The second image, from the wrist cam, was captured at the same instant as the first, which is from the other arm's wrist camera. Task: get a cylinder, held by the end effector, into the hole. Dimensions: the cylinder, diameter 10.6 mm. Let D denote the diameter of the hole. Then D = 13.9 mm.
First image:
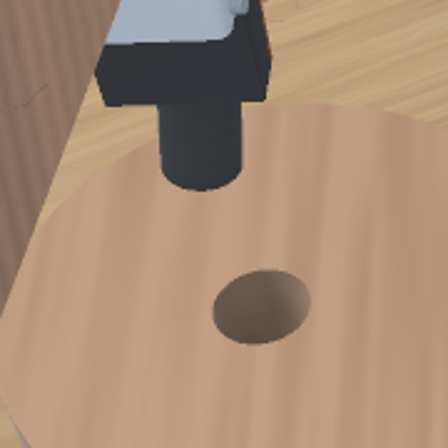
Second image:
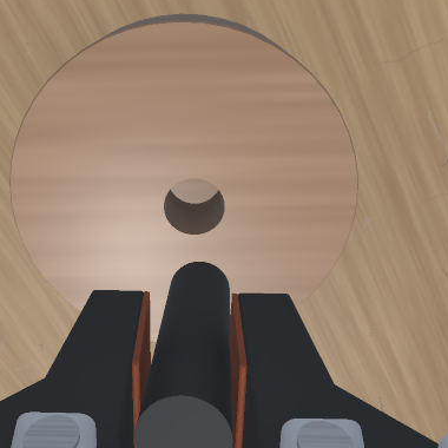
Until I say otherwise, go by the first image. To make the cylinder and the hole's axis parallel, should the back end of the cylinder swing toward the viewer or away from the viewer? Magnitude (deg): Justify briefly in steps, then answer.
If it were straight, the cylinder would be seen about 47° from end-on
It's seen about 48° from end-on
Its back end leans 48 - 47 = 1° away from the viewer, so its leading end points toward the viewer
Answer: 1° toward
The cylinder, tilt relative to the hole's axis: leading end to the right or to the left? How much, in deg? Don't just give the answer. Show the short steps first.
Leading end at (202, 163)
10 mm back along its center line: (199, 104)
If it were straight, that would be at (188, 107)
The difference has a component of 11.2 px to the right
At about 7.98 px/mm, that's 11.2 / 7.98 = 1.4 mm
Its back end leans asin(1.4 / 10) = 8° that way, so its leading end points to the left
Answer: 8° left
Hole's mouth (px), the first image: (261, 306)
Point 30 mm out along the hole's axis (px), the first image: (227, 152)
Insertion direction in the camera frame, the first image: [0.07, 0.74, 0.67]
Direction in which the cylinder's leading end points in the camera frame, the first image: [-0.06, 0.78, 0.63]
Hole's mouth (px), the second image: (194, 207)
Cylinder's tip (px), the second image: (199, 289)
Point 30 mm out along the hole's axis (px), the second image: (193, 275)
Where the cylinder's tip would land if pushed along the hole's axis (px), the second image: (199, 220)
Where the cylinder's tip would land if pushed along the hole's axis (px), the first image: (237, 313)
